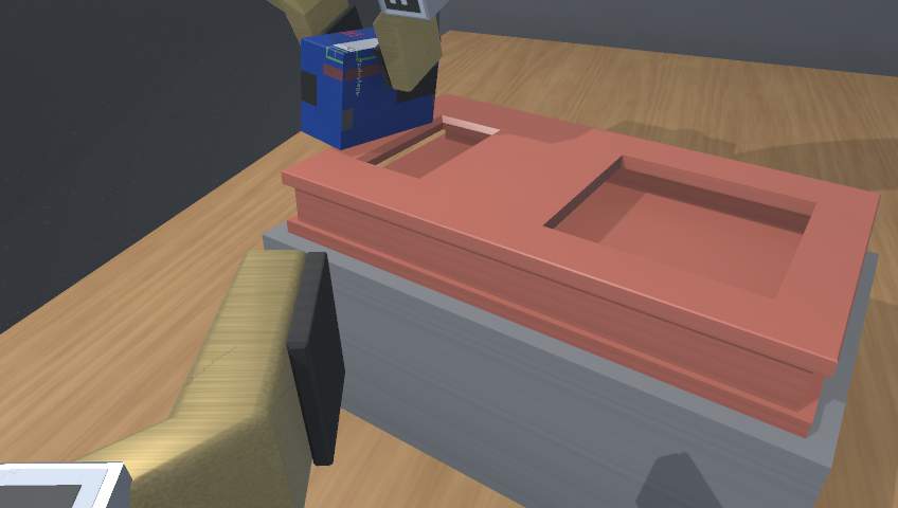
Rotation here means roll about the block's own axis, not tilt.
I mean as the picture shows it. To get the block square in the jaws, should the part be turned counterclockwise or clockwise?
counterclockwise
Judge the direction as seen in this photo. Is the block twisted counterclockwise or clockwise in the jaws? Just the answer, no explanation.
clockwise
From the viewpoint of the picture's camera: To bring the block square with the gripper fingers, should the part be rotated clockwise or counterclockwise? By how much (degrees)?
counterclockwise, 7°
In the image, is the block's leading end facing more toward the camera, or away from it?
away
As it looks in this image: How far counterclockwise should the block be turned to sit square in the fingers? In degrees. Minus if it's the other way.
7
